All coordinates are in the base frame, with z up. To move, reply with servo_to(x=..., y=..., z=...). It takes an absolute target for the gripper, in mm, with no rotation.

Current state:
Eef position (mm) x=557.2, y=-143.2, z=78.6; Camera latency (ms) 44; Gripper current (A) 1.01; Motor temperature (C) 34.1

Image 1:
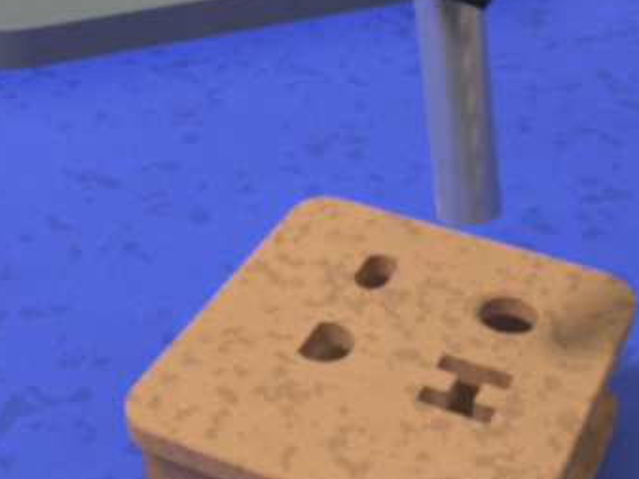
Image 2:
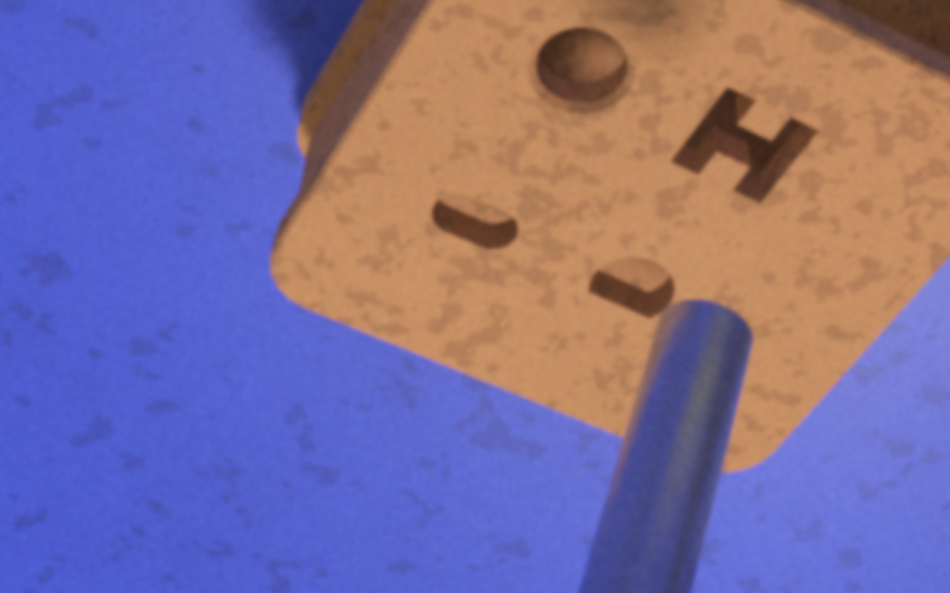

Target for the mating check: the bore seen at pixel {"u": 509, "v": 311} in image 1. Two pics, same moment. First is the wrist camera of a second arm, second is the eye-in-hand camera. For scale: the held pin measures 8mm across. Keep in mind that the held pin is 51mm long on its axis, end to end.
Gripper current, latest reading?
1.01 A
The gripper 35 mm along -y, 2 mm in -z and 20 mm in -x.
servo_to(x=537.2, y=-178.2, z=76.6)
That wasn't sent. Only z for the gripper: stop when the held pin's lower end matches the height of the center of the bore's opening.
servo_to(x=557.2, y=-143.2, z=54.0)
